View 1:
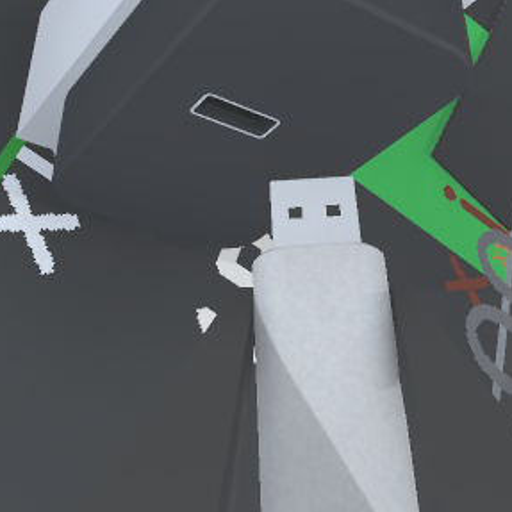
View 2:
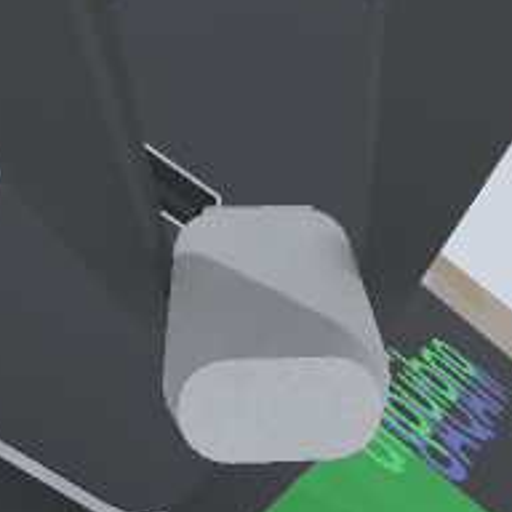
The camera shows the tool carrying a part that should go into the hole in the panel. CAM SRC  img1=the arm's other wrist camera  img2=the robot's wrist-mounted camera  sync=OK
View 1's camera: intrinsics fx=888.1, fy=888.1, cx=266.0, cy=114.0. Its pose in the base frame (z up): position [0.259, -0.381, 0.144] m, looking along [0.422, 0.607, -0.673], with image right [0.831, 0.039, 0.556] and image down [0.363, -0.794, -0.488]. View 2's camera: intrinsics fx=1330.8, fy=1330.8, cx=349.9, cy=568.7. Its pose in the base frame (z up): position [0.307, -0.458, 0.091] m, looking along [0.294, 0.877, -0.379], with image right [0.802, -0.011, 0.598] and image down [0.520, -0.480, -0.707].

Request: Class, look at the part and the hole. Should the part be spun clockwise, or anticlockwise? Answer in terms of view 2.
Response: clockwise

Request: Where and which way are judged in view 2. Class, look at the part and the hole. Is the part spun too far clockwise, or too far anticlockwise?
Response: anticlockwise

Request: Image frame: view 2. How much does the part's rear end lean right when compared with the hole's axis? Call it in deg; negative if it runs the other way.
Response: +3

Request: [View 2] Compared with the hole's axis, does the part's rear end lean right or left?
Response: right

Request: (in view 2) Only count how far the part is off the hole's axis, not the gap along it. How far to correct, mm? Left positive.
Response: 11.2 mm

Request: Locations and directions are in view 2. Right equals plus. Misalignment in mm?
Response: 11.2 mm

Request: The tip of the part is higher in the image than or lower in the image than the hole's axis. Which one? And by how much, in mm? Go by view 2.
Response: lower, 1.6 mm

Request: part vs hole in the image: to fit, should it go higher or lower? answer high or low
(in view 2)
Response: high

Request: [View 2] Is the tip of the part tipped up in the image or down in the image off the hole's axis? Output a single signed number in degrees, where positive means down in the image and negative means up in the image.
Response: +1

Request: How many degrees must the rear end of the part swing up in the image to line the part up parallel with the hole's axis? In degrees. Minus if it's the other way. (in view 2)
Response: -1
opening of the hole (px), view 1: (235, 116)
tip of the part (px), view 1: (311, 185)
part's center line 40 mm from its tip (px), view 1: (336, 472)
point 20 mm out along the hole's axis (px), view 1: (232, 233)
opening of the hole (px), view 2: (163, 185)
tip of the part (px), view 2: (258, 226)
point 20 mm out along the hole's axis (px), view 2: (149, 234)
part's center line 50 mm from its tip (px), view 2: (278, 394)
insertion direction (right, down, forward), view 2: [-0.05, -0.50, 0.86]
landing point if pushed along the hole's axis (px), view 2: (259, 198)
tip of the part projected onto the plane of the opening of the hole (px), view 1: (309, 120)

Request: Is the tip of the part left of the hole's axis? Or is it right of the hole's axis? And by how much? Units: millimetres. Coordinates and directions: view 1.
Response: right, 11.2 mm
